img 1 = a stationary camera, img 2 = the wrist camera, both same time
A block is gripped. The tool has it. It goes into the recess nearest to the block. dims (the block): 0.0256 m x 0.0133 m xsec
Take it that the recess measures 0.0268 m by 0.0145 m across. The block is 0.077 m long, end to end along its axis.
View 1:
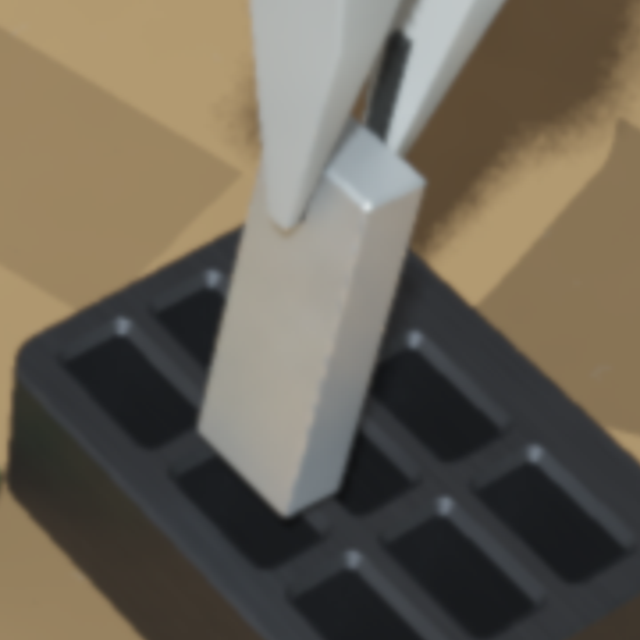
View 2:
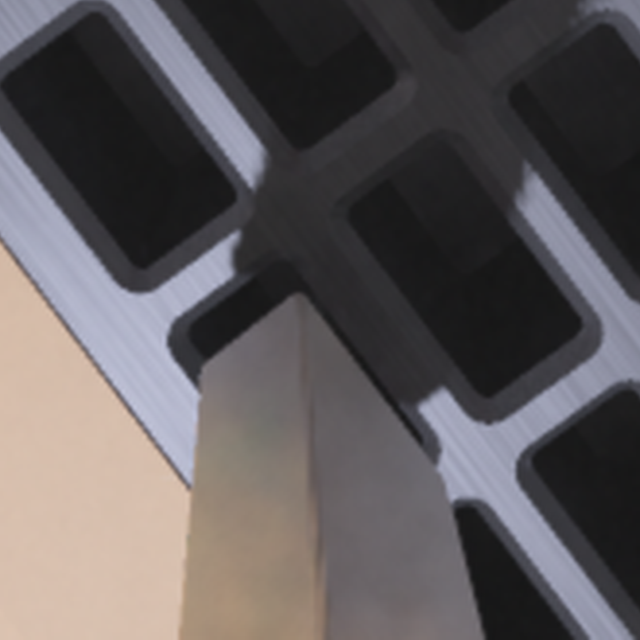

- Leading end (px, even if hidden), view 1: (266, 460)
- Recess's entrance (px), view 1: (249, 500)
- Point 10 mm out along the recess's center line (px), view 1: (255, 466)
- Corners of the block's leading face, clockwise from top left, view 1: (201, 432), (249, 408), (332, 490), (284, 515)
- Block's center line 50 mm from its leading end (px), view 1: (317, 264)
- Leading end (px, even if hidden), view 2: (323, 424)
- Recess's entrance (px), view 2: (304, 395)
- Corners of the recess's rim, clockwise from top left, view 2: (179, 337), (284, 260), (429, 453), (324, 529)
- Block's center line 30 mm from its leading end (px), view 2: (338, 585)
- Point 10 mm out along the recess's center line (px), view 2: (300, 443)
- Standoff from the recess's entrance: 10 mm
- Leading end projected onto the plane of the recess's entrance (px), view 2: (325, 379)
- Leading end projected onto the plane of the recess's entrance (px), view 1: (261, 493)

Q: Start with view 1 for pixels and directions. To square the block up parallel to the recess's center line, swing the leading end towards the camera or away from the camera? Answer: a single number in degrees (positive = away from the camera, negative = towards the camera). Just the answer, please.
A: +4.0

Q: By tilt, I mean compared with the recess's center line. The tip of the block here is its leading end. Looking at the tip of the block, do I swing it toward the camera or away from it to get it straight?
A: Away

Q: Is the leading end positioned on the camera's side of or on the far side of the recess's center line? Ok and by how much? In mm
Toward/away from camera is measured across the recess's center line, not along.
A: Far side, 2 mm

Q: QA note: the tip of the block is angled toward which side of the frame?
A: Left

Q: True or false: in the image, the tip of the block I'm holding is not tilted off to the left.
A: False

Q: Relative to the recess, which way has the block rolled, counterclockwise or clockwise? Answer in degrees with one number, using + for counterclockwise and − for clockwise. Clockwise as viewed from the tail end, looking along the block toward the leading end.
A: +0.4

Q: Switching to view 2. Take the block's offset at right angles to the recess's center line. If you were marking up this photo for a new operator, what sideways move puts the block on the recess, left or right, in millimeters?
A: Left, 2 mm

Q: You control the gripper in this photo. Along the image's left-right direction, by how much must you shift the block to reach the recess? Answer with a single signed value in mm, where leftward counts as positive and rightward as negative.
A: +2 mm

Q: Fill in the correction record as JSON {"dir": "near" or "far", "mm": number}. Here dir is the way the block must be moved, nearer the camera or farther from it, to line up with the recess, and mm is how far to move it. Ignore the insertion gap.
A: {"dir": "far", "mm": 2}

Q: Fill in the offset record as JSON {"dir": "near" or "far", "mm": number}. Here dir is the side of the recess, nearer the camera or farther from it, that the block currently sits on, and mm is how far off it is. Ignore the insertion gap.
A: {"dir": "near", "mm": 2}
